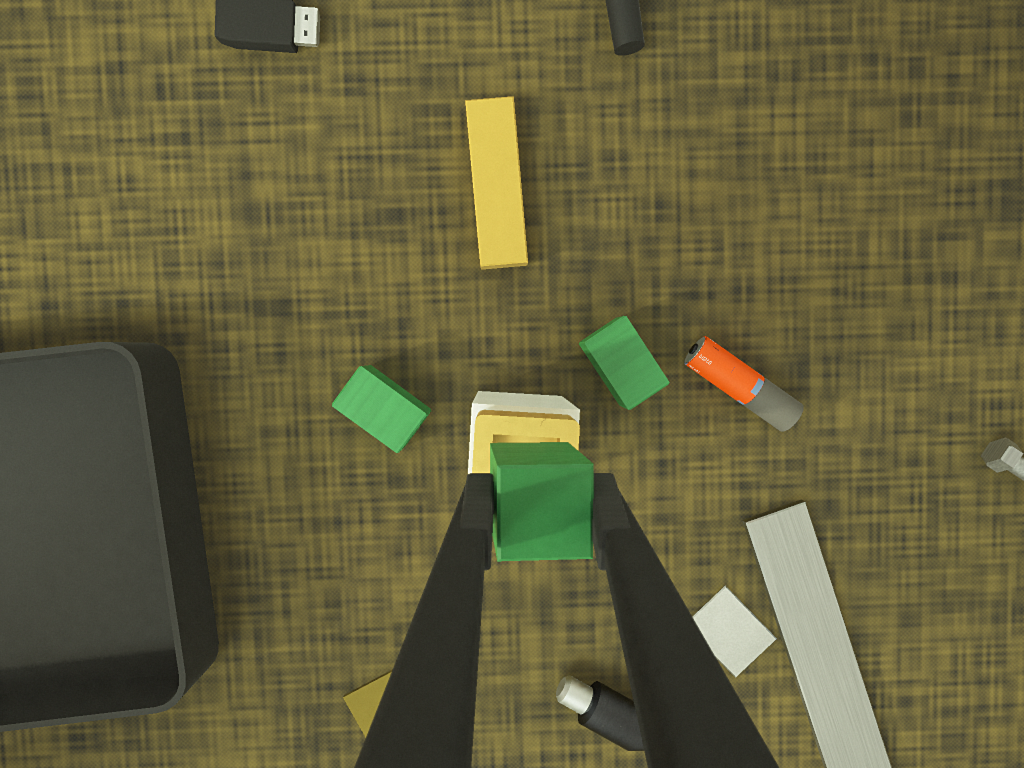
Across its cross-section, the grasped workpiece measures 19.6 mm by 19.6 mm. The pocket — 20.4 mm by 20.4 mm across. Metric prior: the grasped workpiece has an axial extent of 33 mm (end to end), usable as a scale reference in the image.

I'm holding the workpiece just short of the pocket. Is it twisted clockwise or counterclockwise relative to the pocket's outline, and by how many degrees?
Counterclockwise, 3.5 degrees.

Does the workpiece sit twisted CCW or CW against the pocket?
It sits twisted 3.5° CCW.

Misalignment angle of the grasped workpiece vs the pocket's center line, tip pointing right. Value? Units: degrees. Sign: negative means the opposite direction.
-3.5

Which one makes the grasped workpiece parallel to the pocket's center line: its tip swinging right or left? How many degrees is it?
right, 3.5°

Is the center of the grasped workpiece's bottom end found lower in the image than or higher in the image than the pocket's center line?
higher

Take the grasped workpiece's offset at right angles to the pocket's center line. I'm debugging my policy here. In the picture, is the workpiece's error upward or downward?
Upward

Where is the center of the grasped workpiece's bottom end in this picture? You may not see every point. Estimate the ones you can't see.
[528, 480]

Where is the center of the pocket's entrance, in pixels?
[524, 469]

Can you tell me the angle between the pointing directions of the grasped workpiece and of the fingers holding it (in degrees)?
16.3°

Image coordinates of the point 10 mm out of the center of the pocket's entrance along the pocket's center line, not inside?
[525, 475]

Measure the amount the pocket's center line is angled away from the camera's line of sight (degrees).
10.6°

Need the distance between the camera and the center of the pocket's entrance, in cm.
20.3 cm

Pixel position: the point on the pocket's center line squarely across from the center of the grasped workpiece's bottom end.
[529, 495]

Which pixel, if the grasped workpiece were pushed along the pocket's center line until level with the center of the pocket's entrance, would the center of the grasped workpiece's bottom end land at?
[523, 457]

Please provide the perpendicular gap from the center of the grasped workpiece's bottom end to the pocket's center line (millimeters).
3.6 mm
